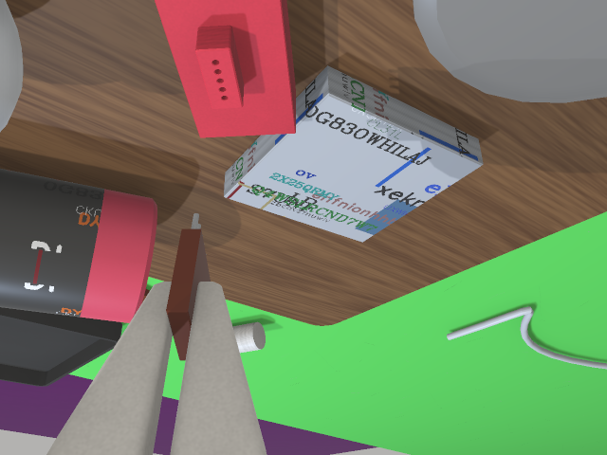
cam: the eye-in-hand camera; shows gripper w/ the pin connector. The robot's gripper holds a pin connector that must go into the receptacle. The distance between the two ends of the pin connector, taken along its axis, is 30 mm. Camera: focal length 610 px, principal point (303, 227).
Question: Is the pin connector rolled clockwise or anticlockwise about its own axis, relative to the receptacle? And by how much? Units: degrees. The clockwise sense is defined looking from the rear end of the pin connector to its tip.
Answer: Clockwise, 3°
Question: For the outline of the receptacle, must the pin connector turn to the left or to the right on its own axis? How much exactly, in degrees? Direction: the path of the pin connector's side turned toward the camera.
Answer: Left, 3°
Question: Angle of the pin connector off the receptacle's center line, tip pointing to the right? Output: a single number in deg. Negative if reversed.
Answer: 3
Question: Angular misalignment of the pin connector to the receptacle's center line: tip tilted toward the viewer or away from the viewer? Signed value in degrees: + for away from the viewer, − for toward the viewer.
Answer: 14
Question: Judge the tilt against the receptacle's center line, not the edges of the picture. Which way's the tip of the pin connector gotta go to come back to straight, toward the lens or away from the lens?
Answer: Toward
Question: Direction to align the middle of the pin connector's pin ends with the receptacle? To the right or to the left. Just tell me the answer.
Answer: Right
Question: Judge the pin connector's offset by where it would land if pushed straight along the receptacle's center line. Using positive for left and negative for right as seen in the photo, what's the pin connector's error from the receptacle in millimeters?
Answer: +2 mm
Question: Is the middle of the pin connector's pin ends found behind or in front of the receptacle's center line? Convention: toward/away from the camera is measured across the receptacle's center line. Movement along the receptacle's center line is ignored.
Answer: Behind
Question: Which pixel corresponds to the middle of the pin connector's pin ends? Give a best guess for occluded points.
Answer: (200, 235)
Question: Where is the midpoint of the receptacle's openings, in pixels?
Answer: (220, 81)
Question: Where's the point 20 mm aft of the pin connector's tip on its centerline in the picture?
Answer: (189, 299)
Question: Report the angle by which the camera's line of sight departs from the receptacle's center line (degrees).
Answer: 47°
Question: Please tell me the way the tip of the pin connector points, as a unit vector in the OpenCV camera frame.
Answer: [0.00, -0.71, 0.70]
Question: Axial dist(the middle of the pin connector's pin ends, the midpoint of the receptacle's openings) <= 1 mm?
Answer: No
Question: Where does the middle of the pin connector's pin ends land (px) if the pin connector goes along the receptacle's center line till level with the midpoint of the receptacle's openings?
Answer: (211, 94)
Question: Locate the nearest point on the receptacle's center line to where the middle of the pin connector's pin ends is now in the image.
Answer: (209, 224)
